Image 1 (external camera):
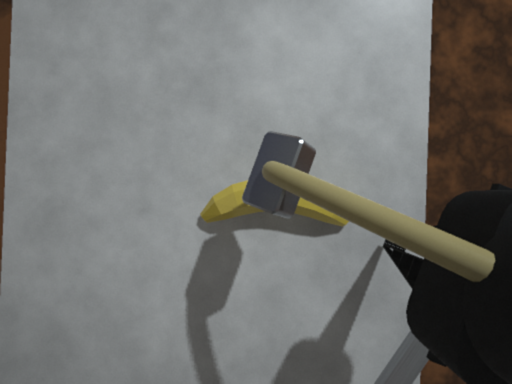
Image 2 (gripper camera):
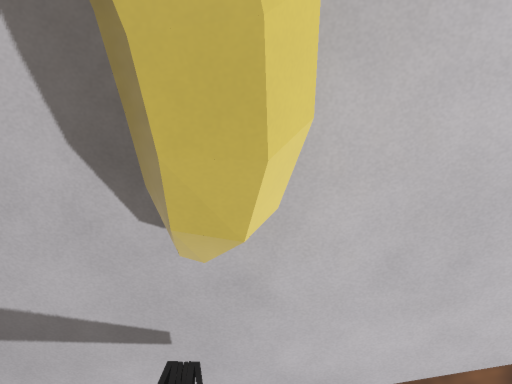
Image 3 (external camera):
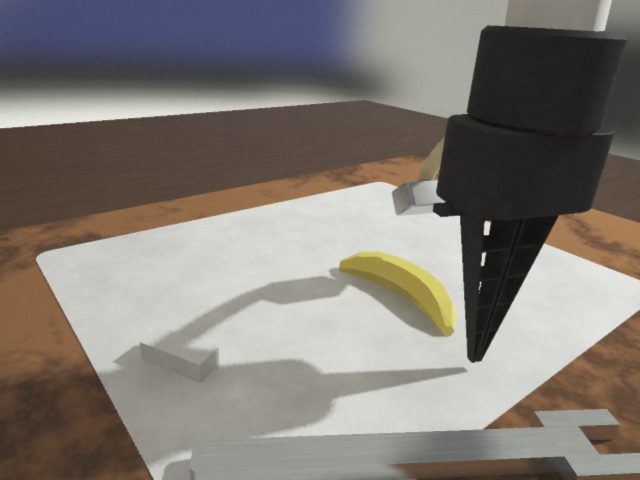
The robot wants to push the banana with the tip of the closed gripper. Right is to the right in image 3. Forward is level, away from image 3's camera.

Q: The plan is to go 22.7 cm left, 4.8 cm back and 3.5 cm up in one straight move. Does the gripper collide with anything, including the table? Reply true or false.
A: false
